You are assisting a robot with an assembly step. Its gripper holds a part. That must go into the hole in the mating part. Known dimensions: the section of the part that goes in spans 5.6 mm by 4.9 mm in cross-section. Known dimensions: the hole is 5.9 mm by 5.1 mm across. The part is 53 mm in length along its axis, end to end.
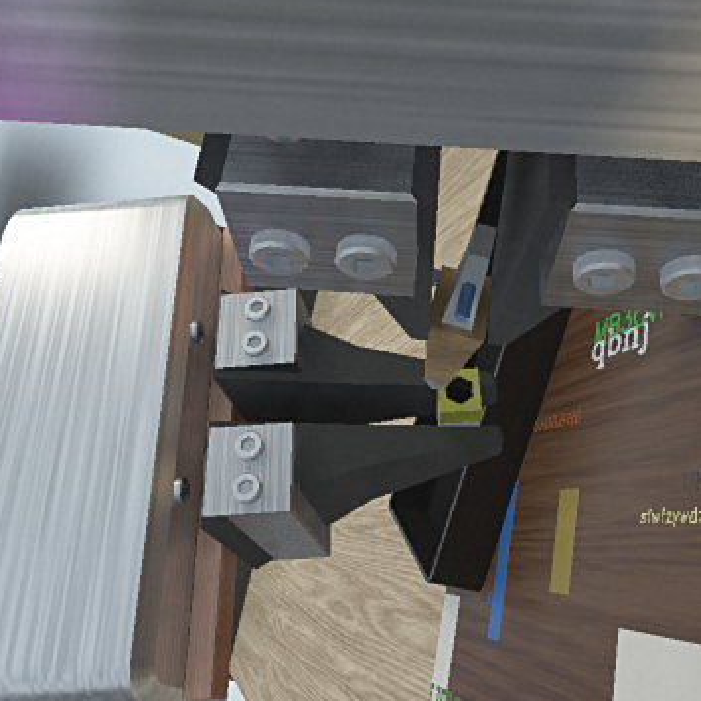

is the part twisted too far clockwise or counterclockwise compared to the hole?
clockwise
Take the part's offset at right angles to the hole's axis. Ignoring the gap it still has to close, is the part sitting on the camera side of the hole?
No
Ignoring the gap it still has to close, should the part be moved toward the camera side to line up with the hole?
Yes
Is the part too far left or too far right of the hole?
left
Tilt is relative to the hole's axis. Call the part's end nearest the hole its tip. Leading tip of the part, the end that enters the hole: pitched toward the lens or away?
Away
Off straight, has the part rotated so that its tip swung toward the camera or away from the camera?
Away from the camera
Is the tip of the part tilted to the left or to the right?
The tip is tilted to the left.
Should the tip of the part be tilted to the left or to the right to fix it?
The tip should be tilted to the right.
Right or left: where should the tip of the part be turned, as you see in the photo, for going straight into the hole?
right
